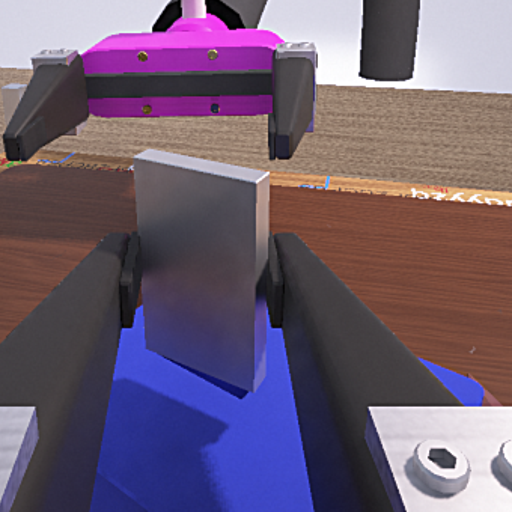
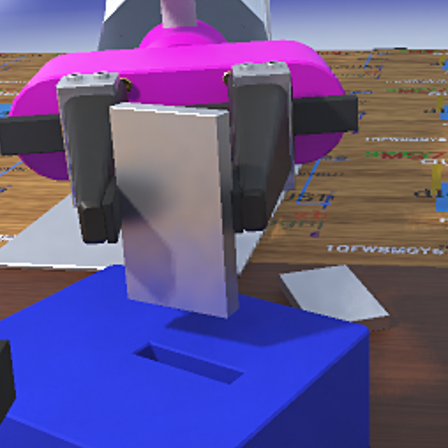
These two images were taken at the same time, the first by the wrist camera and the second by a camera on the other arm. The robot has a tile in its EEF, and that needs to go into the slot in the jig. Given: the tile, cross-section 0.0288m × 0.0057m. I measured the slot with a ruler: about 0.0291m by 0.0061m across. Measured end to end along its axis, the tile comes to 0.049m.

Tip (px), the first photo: [203, 363]
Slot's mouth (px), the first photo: [200, 365]
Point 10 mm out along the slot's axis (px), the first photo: [200, 332]
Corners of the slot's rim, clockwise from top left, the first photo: [150, 349], [165, 337], [255, 383], [241, 398]
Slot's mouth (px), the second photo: [187, 361]
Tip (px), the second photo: [182, 304]
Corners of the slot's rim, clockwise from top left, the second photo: [133, 353], [150, 342], [244, 371], [229, 383]
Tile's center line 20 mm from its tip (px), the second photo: [176, 228]
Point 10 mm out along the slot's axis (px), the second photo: [184, 324]
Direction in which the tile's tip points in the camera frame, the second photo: [0.03, 0.94, 0.34]
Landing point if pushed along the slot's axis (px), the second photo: [185, 340]
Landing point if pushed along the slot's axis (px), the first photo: [203, 397]
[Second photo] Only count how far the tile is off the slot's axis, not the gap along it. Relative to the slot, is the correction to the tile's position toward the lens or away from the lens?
Toward the lens
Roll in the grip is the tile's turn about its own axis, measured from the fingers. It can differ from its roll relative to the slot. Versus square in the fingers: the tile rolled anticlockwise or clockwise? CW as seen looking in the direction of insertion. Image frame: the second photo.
Clockwise
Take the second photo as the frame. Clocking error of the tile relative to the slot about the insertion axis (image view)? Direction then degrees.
CCW 7 deg
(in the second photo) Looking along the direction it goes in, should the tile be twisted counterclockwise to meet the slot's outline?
No.
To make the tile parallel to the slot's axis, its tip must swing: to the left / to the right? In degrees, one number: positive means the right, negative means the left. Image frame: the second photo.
1
